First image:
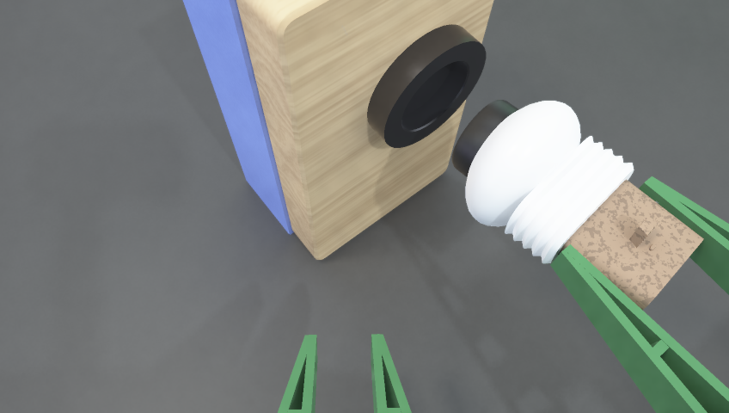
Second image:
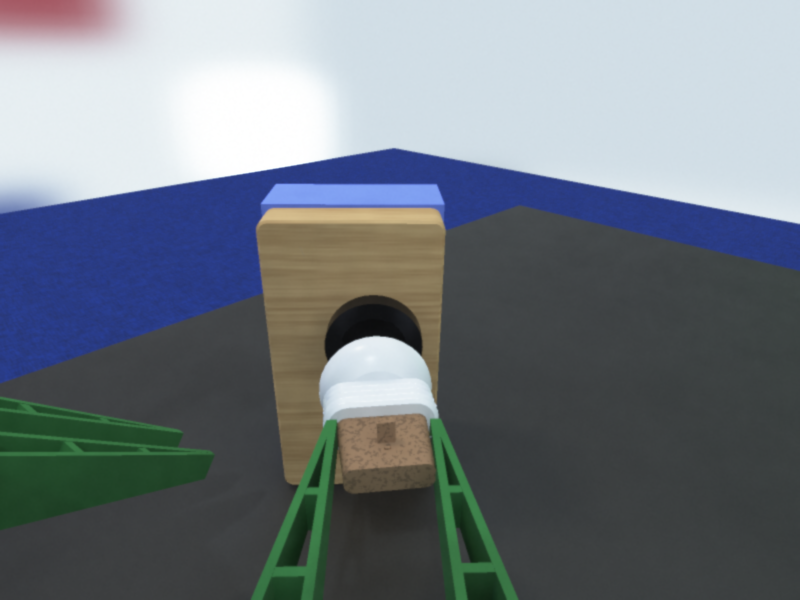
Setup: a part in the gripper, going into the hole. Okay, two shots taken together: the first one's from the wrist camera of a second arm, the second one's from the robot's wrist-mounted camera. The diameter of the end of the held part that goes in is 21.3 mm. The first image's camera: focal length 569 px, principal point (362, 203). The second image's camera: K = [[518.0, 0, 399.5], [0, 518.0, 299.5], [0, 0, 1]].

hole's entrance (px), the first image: (435, 97)
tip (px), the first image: (478, 133)
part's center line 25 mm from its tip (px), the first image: (557, 191)
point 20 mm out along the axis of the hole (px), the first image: (486, 146)
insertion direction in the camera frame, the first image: [-0.62, -0.70, 0.35]
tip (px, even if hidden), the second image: (372, 367)
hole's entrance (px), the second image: (373, 347)
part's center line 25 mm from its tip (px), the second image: (378, 408)
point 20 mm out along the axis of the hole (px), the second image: (372, 378)
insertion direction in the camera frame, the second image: [-0.03, -0.44, 0.90]
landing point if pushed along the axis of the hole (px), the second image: (373, 342)
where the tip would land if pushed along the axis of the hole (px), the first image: (436, 93)

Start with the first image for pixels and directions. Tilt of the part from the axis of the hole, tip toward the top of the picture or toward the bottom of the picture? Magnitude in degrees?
7° down

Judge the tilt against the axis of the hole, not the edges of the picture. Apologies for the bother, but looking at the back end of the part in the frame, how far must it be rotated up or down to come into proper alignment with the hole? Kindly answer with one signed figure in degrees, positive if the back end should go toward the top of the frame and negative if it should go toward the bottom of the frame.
-7°

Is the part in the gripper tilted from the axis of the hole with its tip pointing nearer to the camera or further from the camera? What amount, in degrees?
1° further

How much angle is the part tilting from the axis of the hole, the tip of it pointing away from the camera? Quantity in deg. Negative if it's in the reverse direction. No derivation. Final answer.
+1

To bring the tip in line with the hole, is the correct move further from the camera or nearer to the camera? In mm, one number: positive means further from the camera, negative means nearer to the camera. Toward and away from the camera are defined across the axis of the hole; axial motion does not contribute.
+2

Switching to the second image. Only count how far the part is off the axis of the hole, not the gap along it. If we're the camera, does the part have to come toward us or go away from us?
away from us
